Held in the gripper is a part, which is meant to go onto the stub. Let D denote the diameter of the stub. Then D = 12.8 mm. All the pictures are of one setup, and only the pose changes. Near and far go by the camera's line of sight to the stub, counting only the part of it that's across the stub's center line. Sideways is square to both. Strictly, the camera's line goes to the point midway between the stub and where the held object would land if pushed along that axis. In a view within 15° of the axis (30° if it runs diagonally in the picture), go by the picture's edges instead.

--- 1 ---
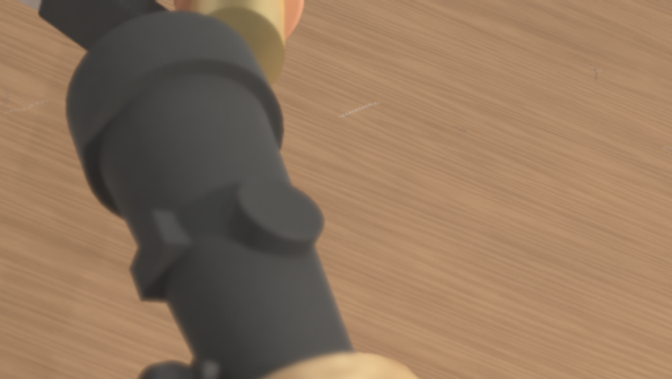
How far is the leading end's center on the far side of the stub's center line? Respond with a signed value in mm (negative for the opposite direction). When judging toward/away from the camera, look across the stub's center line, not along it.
2
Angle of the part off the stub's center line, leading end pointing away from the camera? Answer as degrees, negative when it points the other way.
-8
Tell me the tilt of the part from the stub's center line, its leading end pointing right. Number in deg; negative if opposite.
-20

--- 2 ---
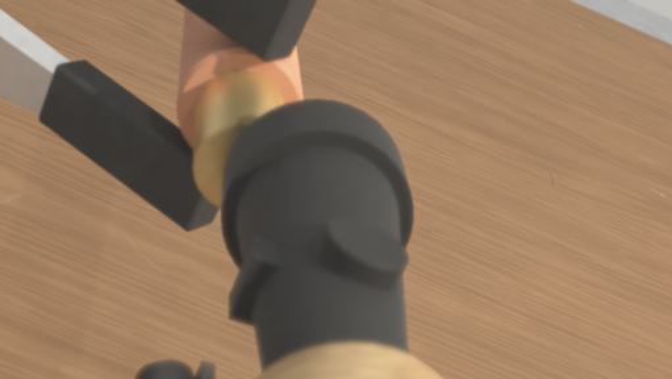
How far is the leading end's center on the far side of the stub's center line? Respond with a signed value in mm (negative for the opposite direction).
3
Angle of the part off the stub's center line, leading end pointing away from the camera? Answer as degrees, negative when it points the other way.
1
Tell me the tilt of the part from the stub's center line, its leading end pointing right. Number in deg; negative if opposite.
0

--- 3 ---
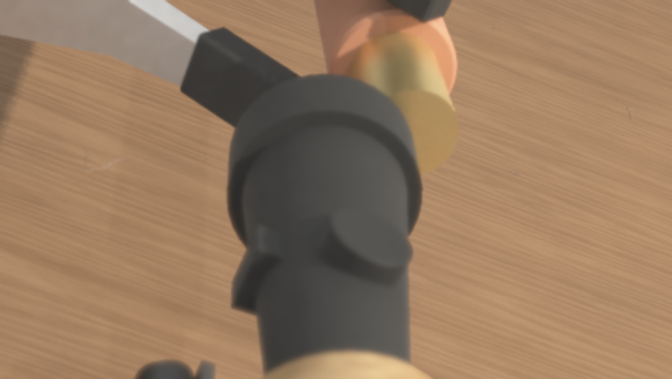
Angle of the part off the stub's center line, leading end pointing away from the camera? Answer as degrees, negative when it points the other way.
0
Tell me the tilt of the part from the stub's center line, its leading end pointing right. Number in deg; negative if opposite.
2

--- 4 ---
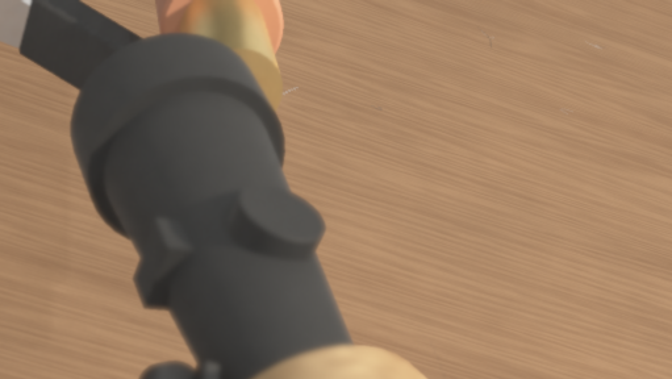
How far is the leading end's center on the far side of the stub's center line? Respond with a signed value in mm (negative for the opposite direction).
-6
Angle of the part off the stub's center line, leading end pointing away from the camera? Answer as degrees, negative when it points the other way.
-5
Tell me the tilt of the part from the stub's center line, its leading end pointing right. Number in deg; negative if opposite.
-10

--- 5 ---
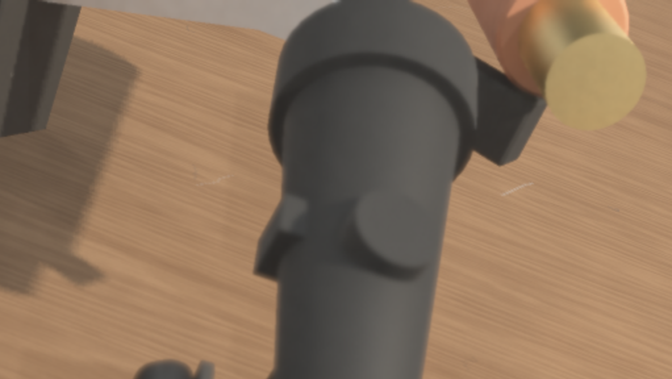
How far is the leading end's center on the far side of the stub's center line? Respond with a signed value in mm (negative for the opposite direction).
-16
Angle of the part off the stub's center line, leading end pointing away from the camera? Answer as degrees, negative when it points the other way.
-15
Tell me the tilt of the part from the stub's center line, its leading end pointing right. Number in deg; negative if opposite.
16
